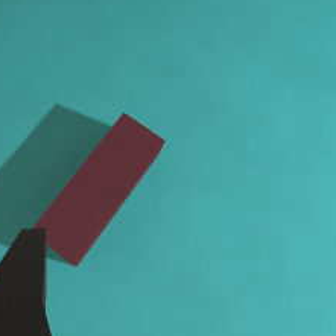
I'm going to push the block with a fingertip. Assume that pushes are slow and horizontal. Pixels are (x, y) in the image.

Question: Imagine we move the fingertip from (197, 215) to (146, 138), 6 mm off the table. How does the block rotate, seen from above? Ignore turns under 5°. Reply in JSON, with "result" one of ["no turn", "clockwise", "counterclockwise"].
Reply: {"result": "counterclockwise"}
